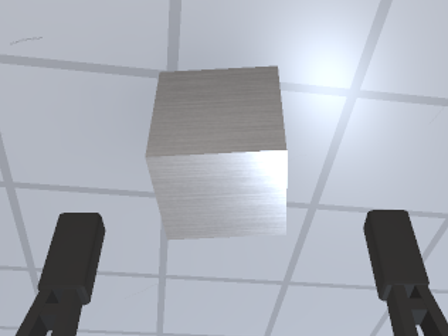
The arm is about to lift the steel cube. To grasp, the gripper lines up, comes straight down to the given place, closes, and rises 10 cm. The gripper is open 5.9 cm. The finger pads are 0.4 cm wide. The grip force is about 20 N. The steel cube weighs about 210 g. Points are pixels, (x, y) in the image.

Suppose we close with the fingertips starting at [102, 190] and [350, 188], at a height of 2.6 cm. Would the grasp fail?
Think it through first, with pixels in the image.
Way in: clear.
The fingers overlap it by 0.4 cm from their tips.
Width at the pads: 2.9 cm
Once gripped, the pads press on it head-on.
Weight: about 210 g
Center of mass: [222, 152], 0.1 cm horizontally from the middle of where it's gripped
The pads can hold that.
Answer: No
